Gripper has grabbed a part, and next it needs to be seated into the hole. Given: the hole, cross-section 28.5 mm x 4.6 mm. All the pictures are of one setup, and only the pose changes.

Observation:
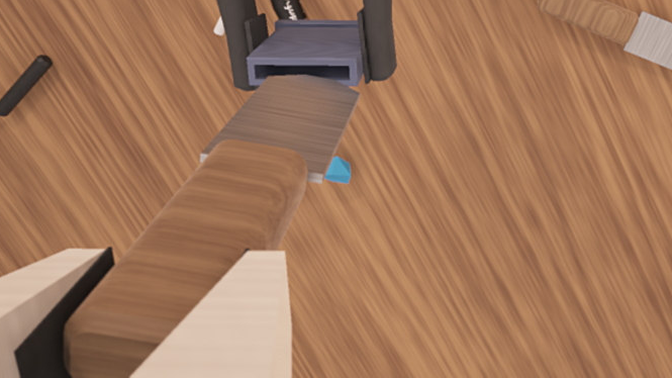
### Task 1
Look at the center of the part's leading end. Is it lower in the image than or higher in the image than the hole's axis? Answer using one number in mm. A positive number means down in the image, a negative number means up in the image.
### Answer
0
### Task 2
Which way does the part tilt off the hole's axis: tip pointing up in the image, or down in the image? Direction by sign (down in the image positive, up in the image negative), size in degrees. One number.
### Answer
0.0
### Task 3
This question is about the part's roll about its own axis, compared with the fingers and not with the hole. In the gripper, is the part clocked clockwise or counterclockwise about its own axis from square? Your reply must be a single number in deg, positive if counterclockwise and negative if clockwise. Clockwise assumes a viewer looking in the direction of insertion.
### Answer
-10.3
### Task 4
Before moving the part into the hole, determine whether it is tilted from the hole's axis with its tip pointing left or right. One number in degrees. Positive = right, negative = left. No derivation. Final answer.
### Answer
0.0
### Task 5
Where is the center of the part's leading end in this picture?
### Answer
(319, 79)
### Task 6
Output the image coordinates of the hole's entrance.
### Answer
(302, 72)
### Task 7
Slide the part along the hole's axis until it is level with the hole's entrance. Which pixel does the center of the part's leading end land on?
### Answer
(323, 73)
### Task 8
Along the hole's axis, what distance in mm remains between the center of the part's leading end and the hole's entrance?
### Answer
5 mm

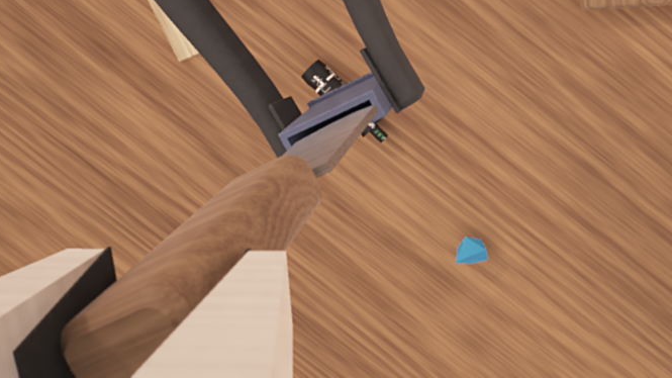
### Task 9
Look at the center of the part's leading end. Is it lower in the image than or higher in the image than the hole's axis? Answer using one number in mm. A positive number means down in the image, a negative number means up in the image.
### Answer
-2
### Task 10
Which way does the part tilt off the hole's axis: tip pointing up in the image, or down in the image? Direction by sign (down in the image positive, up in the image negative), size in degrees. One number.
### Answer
0.0
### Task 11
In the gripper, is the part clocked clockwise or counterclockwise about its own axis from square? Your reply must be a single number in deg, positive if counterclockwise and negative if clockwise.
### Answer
27.0
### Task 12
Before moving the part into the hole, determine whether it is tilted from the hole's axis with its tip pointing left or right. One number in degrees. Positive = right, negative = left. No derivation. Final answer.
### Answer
0.0
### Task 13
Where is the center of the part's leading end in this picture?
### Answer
(343, 119)
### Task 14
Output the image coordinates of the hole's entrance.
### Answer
(331, 125)
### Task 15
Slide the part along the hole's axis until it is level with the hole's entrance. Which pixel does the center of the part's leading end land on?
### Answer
(345, 118)
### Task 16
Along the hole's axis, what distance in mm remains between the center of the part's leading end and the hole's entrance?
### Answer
1 mm

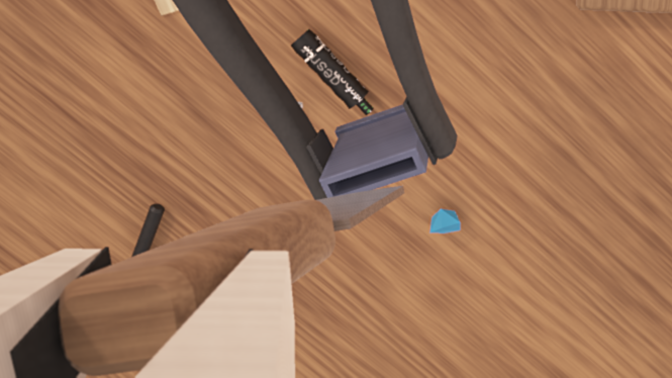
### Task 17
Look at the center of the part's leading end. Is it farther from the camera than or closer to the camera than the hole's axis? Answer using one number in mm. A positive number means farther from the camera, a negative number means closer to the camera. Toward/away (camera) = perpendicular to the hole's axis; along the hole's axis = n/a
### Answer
0
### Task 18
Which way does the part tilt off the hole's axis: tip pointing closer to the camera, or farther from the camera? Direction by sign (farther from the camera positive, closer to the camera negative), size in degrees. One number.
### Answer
16.8
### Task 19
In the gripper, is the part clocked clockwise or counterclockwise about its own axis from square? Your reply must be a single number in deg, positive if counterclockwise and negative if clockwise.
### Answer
10.8
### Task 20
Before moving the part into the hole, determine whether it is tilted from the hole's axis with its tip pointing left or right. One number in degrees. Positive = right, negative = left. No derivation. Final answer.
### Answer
12.8
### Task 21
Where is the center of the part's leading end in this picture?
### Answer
(367, 192)
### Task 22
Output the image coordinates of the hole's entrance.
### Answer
(372, 176)
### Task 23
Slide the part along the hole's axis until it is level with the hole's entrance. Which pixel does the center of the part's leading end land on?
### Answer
(372, 177)
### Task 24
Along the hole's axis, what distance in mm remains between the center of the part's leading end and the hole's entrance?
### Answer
10 mm
